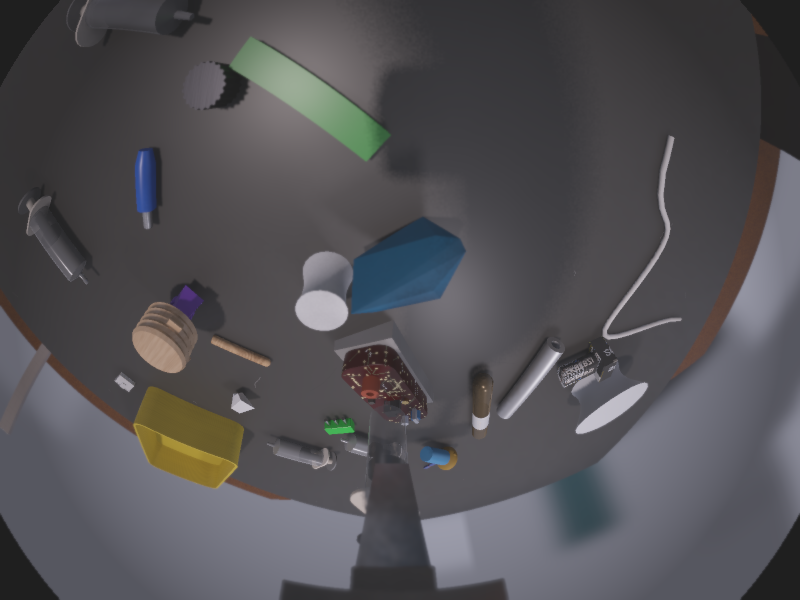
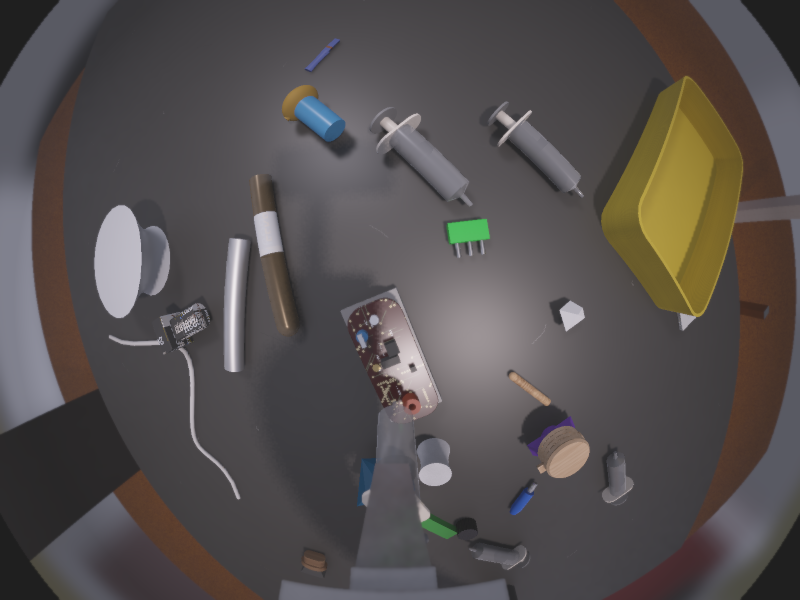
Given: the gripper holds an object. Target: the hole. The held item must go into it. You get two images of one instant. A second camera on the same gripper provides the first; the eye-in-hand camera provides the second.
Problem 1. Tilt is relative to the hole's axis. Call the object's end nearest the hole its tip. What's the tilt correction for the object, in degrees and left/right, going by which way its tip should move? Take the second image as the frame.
6° left
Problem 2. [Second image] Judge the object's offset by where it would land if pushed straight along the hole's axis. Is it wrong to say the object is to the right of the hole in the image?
Yes
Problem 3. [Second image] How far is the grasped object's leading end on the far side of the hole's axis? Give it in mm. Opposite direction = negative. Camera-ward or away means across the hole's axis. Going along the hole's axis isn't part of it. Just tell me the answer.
-6.1
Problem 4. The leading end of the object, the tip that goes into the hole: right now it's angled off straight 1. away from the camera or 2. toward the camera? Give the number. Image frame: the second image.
2
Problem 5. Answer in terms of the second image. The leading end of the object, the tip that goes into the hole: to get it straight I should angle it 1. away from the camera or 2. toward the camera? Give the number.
1
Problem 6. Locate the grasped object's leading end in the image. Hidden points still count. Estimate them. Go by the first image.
(387, 402)
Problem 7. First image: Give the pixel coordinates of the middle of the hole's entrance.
(370, 394)
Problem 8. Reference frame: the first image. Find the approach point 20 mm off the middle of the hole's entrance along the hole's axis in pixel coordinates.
(367, 427)
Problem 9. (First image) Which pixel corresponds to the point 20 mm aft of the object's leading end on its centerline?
(387, 429)
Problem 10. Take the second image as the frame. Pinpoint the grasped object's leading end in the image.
(395, 402)
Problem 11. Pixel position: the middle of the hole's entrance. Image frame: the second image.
(412, 407)
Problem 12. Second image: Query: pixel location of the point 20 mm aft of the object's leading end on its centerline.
(395, 429)
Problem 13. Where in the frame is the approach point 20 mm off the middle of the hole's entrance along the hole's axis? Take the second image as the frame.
(416, 423)
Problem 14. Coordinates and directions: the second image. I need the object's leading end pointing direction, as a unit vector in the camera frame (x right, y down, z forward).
[-0.03, -0.39, 0.92]
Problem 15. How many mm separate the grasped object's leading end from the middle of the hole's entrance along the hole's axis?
2.6 mm
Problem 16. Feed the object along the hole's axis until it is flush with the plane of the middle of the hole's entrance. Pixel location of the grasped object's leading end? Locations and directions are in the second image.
(395, 400)
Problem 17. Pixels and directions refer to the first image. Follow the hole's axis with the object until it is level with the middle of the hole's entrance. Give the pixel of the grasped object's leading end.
(387, 398)
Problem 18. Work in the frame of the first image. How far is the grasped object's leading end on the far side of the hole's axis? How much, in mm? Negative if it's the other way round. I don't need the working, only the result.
+3.6
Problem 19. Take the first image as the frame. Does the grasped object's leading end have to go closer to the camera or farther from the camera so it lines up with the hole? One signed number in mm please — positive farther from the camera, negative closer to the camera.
-3.6
